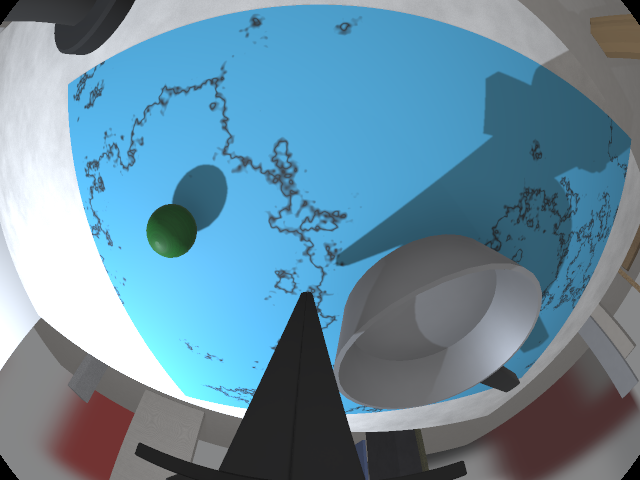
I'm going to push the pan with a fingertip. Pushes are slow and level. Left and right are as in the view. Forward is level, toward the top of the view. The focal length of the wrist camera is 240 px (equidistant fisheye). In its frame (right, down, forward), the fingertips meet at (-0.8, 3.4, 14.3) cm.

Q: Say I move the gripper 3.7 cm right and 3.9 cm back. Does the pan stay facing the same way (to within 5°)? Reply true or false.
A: false

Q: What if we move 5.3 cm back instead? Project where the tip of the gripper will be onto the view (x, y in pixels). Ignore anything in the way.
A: (309, 347)

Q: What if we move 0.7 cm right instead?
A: (318, 295)

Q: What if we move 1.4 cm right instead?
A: (329, 296)

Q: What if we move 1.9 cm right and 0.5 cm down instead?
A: (337, 290)

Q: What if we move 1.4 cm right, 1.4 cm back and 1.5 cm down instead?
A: (330, 296)
